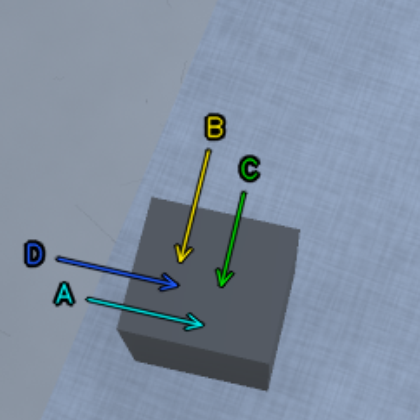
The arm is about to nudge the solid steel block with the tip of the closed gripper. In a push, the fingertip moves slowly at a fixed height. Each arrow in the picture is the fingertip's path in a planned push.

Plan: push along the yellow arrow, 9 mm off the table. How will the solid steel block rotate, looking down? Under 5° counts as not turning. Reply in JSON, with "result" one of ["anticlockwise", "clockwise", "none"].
{"result": "anticlockwise"}
